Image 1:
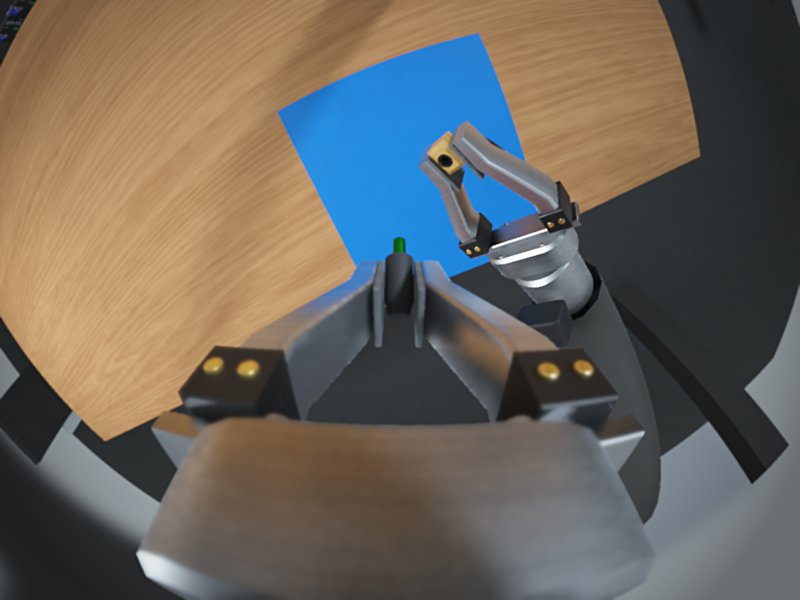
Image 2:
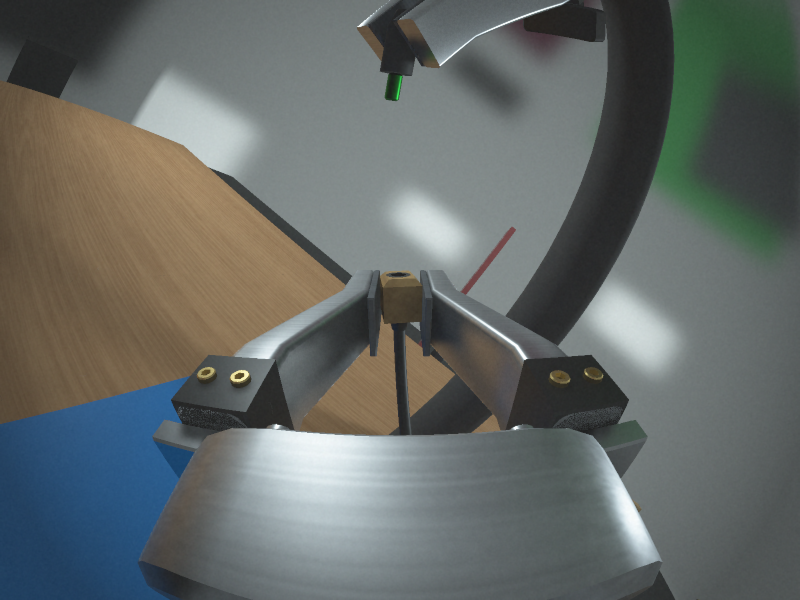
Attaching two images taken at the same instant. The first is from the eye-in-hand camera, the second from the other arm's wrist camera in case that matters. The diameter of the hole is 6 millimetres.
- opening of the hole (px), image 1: [445, 161]
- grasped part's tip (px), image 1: [399, 239]
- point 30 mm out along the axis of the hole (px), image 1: [429, 190]
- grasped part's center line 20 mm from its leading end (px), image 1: [399, 278]
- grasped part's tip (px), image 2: [391, 100]
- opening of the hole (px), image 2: [398, 274]
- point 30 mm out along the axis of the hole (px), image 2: [397, 195]
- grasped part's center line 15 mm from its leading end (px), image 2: [397, 63]
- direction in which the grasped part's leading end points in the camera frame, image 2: [-0.16, 0.79, 0.59]
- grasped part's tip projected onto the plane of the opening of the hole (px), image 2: [394, 274]
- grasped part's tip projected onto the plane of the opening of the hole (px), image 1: [442, 161]

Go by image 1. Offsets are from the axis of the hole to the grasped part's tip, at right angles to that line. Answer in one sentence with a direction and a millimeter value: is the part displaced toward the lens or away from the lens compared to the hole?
It is displaced 1.1 mm away from the lens.

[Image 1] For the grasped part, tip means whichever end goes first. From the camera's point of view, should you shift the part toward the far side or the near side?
The near side

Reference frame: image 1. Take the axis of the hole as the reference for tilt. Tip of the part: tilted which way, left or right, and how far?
21.9° to the left

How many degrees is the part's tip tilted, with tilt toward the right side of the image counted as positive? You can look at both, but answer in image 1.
-21.9°
